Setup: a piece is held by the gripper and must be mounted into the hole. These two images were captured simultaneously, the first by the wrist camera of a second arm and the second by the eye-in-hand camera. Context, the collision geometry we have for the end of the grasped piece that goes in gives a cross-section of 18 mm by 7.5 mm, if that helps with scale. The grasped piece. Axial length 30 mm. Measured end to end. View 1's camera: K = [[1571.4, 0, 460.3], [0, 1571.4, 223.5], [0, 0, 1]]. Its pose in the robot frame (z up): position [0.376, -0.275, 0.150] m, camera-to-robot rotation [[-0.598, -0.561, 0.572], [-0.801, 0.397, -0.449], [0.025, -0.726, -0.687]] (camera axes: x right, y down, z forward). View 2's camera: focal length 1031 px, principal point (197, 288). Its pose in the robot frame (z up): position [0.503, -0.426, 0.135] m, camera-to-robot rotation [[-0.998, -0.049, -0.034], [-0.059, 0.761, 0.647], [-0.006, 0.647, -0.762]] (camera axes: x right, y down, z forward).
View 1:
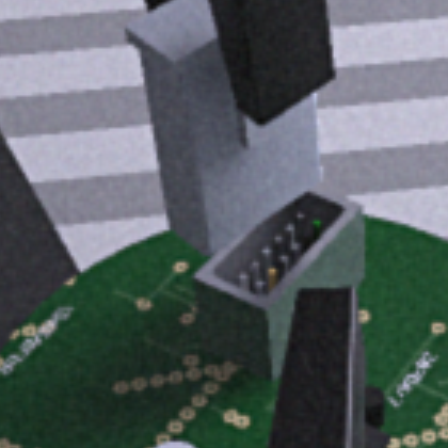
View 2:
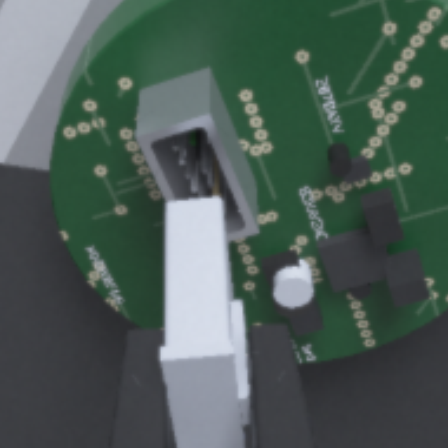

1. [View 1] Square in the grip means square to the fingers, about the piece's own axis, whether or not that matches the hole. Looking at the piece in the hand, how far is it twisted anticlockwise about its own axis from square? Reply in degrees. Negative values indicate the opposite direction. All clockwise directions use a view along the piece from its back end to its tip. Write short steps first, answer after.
Across its tip, its midline runs from (186, 243) to (303, 166)
Square in the fingers, that would run from (183, 240) to (306, 168)
So it's rolled about 4° anticlockwise
Answer: +4
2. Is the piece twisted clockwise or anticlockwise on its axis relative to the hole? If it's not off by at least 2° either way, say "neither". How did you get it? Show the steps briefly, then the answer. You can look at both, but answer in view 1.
Across its tip, its midline runs from (186, 243) to (303, 166)
Matched to the hole, that would run from (200, 251) to (289, 158)
So it's rolled about 14° clockwise
Answer: clockwise
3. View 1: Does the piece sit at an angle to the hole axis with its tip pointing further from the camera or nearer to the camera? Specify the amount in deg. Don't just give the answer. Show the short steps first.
If it were straight, the piece would be seen about 48° from end-on
It's seen about 45° from end-on
Its back end leans 48 - 45 = 3° nearer to the camera, so its tip points further from the camera
Answer: 3° further
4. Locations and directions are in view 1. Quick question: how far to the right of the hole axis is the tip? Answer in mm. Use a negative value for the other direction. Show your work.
Tip at (246, 203), hole at (280, 240)
Gap along the axis ≈ 8.7 mm
Pushed straight in, it lands at (251, 256)
Its miss has a component of 30.4 px to the left
Scale that way ≈ 8.25 px/mm
Offset = 30.4 / 8.25 = 3.7 mm
Answer: -3.7
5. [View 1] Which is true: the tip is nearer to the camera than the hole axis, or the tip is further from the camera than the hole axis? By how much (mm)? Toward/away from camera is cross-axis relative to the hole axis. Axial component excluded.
2.5 mm nearer
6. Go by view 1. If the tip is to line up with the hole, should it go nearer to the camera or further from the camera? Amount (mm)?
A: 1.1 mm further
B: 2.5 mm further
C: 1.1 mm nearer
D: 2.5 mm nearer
B
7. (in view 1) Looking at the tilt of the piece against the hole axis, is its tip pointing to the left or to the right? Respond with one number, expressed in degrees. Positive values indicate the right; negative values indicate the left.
+1
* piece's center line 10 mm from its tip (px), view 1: (239, 141)
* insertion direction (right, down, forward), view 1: [-0.03, 0.73, 0.69]
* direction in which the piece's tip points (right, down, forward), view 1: [-0.02, 0.70, 0.72]
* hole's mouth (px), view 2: (199, 186)
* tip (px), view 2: (200, 250)
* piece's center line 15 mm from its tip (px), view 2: (203, 326)
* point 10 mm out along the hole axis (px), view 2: (199, 229)
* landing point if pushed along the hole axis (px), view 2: (200, 212)
